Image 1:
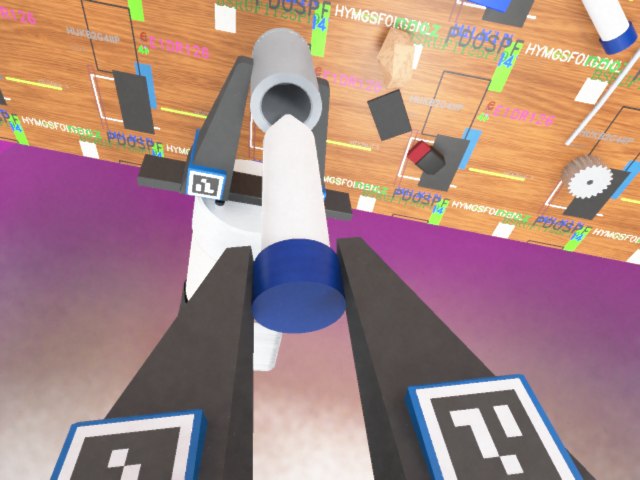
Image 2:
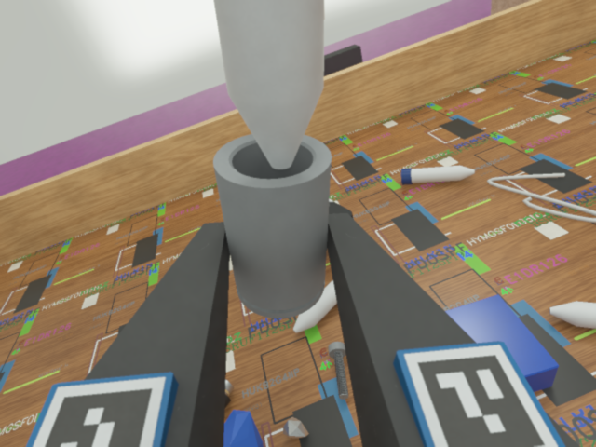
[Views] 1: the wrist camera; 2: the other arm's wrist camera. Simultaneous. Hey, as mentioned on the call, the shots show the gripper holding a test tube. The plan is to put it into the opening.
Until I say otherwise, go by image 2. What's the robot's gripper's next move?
Shift the test tube 0.0019 m to the left and 0.0044 m away from the viewer. Then guide it straight in.
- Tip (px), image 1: (287, 119)
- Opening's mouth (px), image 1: (286, 108)
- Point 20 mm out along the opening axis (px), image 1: (289, 137)
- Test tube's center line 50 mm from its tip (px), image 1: (293, 204)
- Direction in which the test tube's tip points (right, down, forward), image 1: [-0.09, -0.73, 0.68]
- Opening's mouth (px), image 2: (272, 156)
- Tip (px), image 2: (281, 164)
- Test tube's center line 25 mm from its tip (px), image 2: (272, 40)
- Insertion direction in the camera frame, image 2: [0.01, 0.78, 0.63]
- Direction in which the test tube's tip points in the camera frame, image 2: [0.04, 0.78, 0.62]
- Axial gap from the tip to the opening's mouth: 0.0002 m
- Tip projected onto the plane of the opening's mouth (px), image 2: (281, 165)
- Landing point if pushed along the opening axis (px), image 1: (287, 119)
